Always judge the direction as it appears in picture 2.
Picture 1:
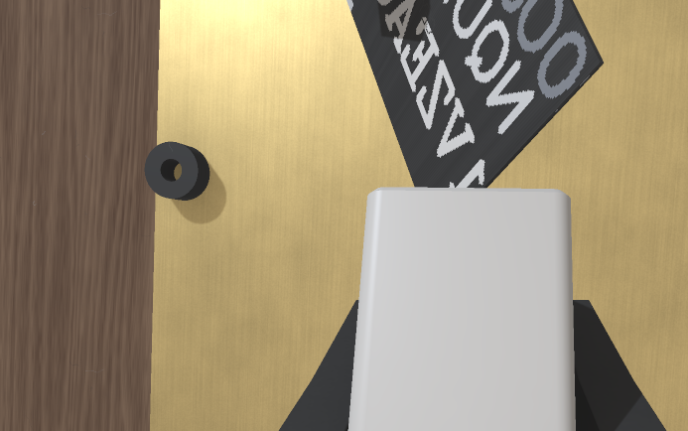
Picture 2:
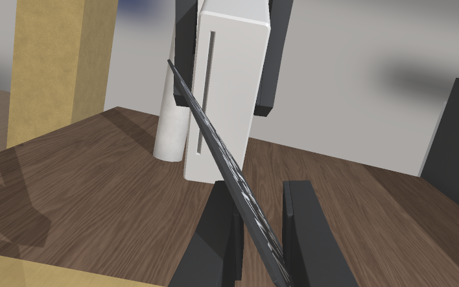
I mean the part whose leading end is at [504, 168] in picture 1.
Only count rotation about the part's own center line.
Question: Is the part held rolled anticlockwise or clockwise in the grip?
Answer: anticlockwise
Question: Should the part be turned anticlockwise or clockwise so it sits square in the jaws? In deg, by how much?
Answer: 22° clockwise
